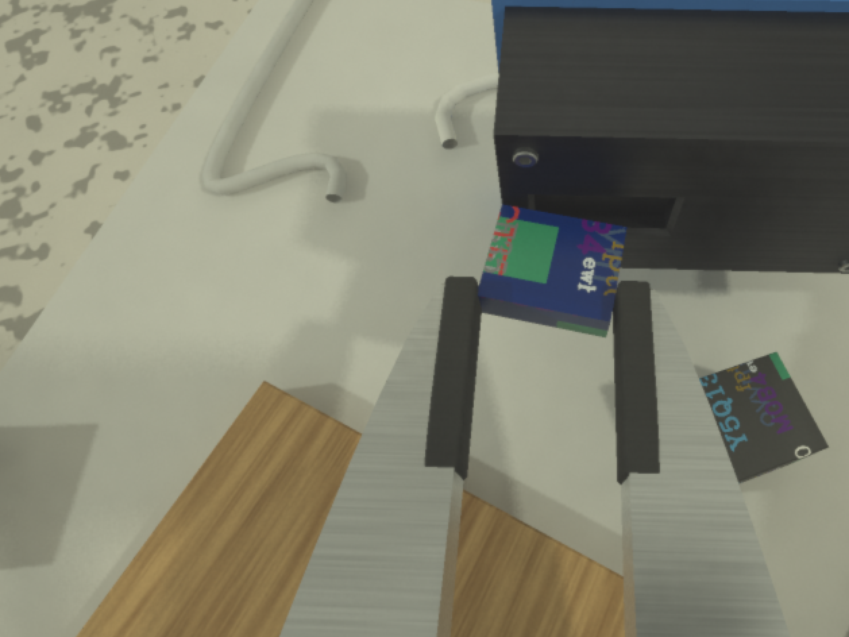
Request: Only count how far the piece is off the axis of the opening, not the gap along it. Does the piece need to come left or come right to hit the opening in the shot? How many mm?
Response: Right, 8.5 mm
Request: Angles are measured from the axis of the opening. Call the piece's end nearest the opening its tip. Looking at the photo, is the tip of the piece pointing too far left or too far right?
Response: It's pointing too far right.
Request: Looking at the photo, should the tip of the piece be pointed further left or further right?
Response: It should be pointed further left.
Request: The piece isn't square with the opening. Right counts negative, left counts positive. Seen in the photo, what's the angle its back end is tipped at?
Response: 10°
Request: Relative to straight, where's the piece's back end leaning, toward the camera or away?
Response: It's leaning away from the camera.
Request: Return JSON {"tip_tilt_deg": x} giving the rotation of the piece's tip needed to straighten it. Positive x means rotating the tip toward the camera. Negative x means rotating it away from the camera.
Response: {"tip_tilt_deg": -2}
